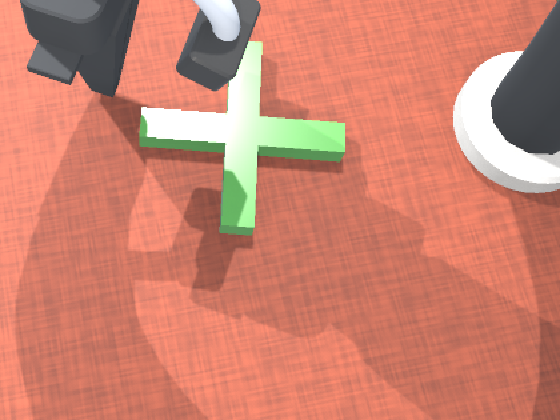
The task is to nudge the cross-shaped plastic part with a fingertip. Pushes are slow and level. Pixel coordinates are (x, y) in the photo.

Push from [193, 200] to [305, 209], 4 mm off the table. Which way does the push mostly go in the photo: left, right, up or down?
right

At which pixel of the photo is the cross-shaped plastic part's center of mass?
[241, 134]

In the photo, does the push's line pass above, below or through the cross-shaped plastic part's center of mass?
Below it

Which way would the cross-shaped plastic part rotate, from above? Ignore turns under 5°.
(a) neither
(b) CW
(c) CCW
c
